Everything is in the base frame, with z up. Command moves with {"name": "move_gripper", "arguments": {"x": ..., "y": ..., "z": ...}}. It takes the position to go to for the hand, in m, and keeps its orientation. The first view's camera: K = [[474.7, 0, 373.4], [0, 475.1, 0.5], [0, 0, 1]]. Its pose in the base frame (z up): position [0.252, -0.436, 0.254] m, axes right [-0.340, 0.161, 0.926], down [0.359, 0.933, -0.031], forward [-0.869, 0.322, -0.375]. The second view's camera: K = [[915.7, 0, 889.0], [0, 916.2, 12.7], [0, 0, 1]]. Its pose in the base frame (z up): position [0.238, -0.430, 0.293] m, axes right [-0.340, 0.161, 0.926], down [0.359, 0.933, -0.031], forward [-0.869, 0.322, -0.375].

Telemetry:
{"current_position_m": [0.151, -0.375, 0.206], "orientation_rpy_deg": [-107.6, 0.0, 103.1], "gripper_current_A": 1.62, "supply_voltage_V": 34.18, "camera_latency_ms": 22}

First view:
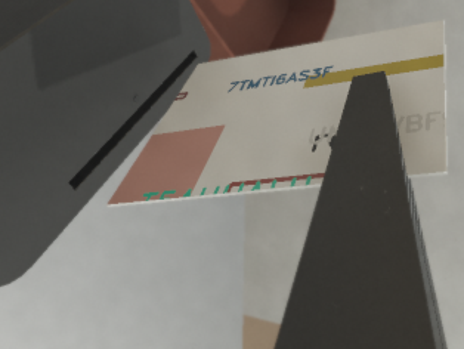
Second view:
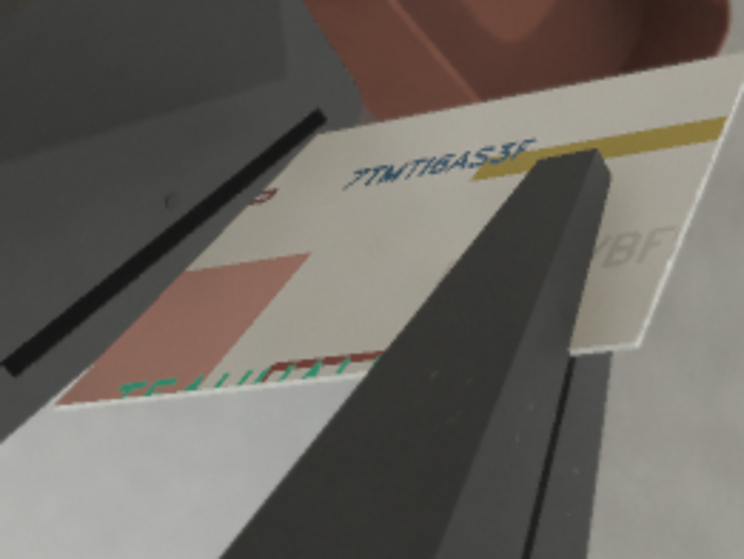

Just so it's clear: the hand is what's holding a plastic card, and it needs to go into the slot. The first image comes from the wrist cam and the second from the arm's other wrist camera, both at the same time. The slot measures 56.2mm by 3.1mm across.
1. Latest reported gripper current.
1.62 A
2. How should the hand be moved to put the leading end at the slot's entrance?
{"name": "move_gripper", "arguments": {"x": 0.146, "y": -0.376, "z": 0.195}}
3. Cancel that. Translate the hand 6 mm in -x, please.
{"name": "move_gripper", "arguments": {"x": 0.145, "y": -0.375, "z": 0.206}}
